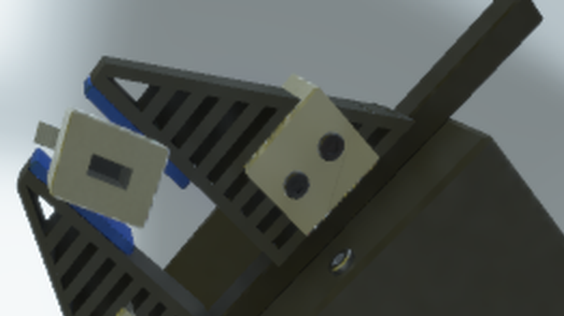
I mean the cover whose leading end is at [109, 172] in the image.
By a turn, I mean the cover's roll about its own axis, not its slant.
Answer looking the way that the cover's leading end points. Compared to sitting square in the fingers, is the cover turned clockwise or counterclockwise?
Clockwise

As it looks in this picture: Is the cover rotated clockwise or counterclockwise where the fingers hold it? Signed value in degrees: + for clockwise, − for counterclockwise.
-20.7

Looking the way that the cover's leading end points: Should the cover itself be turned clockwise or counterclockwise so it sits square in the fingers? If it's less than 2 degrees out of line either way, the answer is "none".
Counterclockwise
